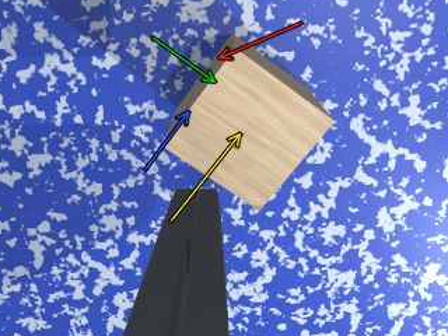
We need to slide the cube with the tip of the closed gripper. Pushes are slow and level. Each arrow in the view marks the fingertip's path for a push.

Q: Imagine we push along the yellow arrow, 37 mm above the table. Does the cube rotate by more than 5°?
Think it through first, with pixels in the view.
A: The push goes from [171, 220] to [239, 134].
In the view, it goes mostly up.
The center of mass is at [244, 113]. Projected to the push's height, it's at [246, 126].
The push's line passes through the center of mass.
Pushing up, through the center of mass, slides it with almost no turn.
Answer: No.
